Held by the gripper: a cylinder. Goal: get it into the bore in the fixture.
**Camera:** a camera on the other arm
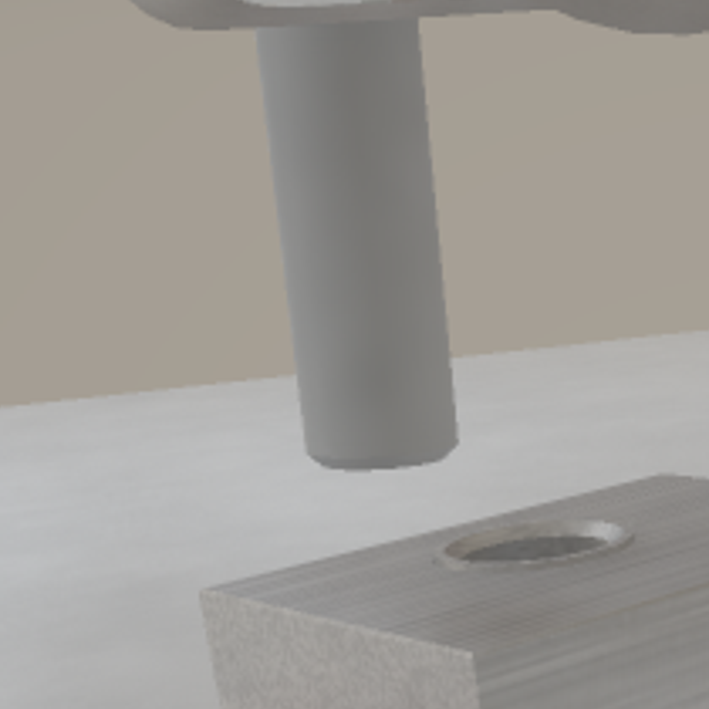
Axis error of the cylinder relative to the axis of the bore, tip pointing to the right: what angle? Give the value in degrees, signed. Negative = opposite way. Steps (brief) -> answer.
Tip at [384, 460]
50 mm back along its center line: [342, 75]
If it were straight, that would be at [324, 76]
The difference has a component of 17.7 px to the right
At about 7.82 px/mm, that's 17.7 / 7.82 = 2.3 mm
Its upper end leans asin(2.3 / 50) = 3° that way, so its tip points to the left
Final answer: -3
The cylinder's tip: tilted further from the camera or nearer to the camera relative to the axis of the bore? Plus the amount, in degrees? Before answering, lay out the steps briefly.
If it were straight, the cylinder would be seen about 81° from end-on
It's seen about 82° from end-on
Its upper end leans 82 - 81 = 1° further from the camera, so its tip points nearer to the camera
Final answer: Nearer, 1°
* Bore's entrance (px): [534, 540]
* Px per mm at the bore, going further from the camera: 1.4
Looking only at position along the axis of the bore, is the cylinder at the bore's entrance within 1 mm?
No
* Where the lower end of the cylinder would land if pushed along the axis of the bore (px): [403, 584]
